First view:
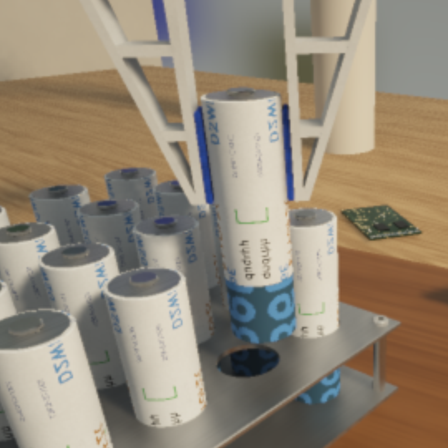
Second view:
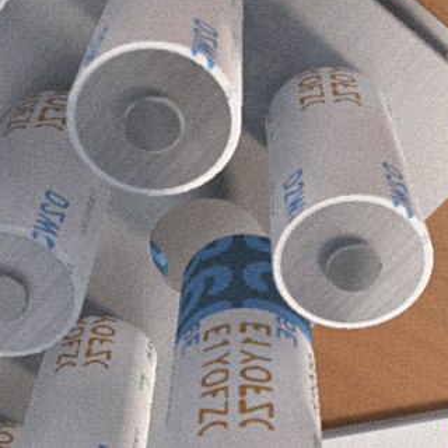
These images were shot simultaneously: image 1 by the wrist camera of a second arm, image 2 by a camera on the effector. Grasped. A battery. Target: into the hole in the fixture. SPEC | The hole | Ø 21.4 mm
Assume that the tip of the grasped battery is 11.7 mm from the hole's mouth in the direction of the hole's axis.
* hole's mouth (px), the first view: (248, 360)
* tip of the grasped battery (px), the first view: (264, 328)
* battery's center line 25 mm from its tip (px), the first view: (257, 255)
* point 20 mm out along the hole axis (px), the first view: (241, 306)
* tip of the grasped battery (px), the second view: (244, 285)
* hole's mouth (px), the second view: (208, 250)
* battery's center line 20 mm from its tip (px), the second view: (243, 367)
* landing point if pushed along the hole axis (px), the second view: (244, 246)
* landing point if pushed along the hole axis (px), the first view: (267, 358)

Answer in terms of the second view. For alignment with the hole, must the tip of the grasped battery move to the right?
no

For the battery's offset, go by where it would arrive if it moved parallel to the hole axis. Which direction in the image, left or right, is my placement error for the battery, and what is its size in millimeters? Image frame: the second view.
Right, 6 mm

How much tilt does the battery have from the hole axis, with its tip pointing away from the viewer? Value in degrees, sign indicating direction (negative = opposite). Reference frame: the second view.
0

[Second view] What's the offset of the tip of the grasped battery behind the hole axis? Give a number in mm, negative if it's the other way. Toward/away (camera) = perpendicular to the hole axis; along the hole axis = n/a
-1
